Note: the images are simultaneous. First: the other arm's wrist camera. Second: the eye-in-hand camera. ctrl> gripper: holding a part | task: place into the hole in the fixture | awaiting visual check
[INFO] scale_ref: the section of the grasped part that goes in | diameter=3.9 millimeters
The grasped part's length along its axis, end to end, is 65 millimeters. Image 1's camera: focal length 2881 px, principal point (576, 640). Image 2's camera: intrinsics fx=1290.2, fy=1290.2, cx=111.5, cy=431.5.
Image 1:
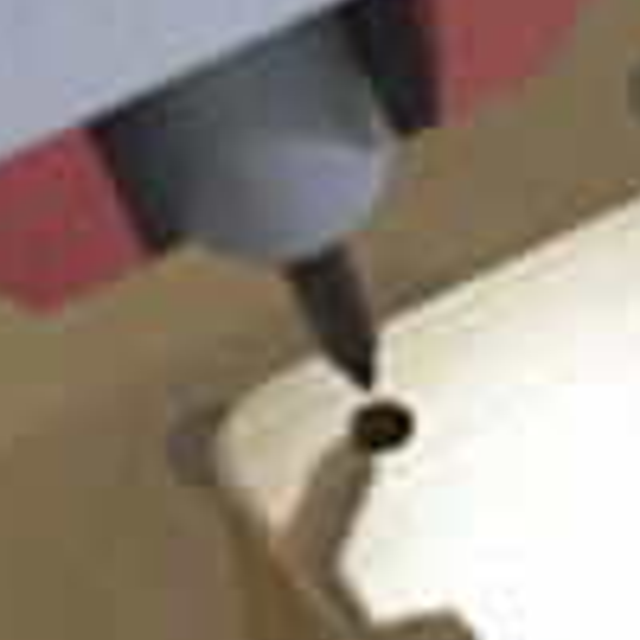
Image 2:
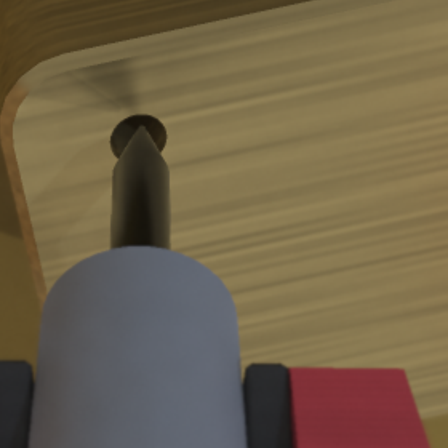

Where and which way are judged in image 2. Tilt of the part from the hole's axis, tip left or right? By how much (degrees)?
right, 10°

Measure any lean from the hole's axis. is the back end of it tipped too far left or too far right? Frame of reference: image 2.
left
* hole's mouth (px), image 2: (138, 139)
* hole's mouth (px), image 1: (382, 426)
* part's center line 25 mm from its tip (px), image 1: (264, 136)
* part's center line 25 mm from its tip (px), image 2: (138, 362)
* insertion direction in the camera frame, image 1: [-0.01, 0.53, 0.84]
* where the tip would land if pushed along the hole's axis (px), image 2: (138, 119)
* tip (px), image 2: (141, 129)
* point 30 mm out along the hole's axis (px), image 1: (352, 74)
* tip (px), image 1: (369, 391)
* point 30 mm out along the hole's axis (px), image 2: (230, 419)
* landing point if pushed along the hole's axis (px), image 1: (371, 405)

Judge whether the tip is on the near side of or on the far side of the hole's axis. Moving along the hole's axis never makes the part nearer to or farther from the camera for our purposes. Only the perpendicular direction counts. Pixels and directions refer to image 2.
near side

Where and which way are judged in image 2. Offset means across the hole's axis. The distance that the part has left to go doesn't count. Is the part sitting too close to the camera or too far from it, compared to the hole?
Too close

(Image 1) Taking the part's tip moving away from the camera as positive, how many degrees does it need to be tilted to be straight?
-4°

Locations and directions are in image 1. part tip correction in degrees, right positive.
-10
